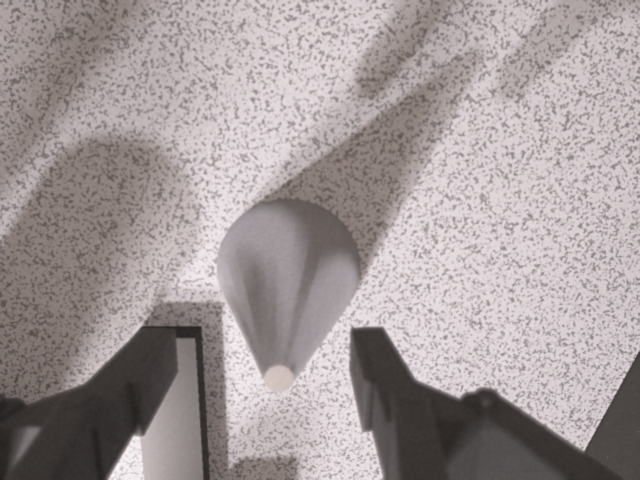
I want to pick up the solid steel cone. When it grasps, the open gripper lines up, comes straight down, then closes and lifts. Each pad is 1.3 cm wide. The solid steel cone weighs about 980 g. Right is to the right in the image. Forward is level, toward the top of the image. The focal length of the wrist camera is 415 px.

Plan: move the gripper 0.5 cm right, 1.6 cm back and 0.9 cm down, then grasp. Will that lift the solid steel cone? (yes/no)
no
